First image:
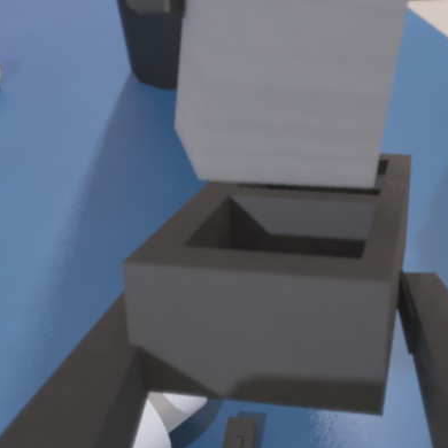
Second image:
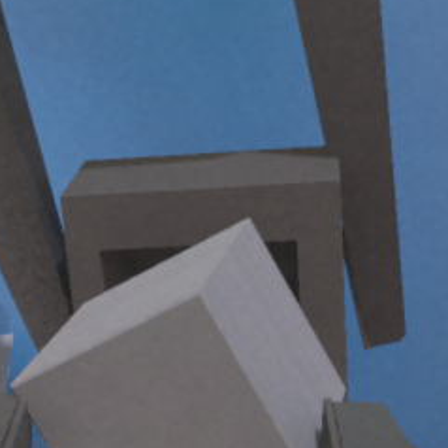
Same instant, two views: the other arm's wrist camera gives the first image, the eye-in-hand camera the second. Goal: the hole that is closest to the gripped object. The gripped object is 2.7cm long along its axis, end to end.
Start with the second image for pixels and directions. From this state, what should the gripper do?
Tilt the gripped object's tail end 7.9 deg to the right, pivoting on its leading end. Roll it 26.2 deg clockwise, as seen from its tail end. Shift the gripped object 1 mm to the left and 4 mm away from the viewer. Then guide it straight in.
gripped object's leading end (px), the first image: (267, 157)
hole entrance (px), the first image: (287, 223)
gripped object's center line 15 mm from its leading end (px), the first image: (281, 53)
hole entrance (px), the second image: (204, 337)
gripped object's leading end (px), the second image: (214, 344)
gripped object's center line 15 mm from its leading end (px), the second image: (186, 392)
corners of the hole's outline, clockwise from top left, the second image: (99, 250), (296, 240), (305, 421), (119, 428)
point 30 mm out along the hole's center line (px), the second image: (184, 436)
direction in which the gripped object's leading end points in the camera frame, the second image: [0.23, -0.37, 0.90]
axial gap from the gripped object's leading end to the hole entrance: 11 mm
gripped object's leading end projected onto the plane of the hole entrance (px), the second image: (219, 312)
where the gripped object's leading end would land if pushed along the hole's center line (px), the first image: (268, 229)

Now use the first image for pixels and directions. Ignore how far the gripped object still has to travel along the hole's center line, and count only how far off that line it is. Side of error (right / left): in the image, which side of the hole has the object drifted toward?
Left

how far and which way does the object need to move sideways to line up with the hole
3 mm right
